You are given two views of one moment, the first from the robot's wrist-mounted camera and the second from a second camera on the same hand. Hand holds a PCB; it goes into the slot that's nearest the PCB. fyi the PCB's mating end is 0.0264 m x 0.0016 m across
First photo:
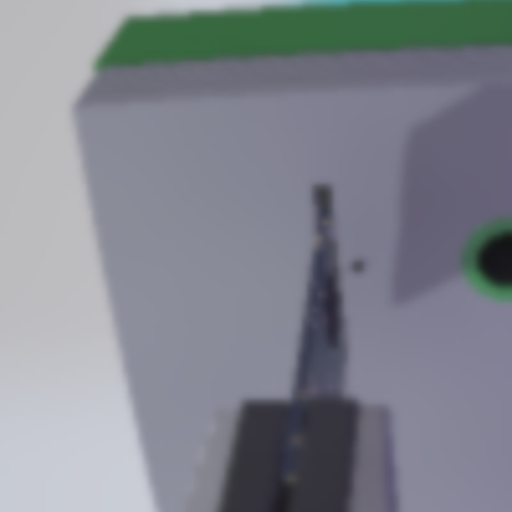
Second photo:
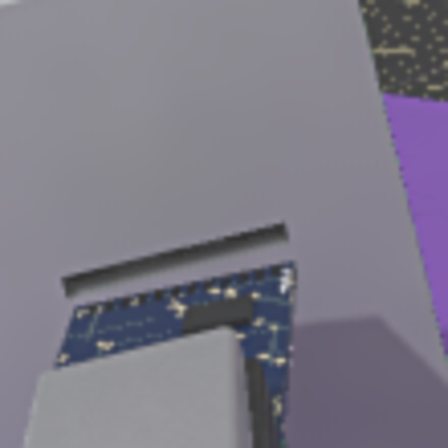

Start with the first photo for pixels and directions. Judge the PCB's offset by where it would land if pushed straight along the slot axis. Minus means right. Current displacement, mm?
-1.1 mm

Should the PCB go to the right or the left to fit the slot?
It should go to the left.

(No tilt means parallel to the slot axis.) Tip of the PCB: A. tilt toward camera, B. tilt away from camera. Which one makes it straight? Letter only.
B

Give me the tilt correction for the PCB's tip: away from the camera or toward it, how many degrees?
Away from the camera, 6°

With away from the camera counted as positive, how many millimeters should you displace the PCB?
1.1 mm

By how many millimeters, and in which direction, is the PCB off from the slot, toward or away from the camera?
1.1 mm toward the camera

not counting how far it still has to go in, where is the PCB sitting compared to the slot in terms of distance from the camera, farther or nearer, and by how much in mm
nearer, 1.1 mm
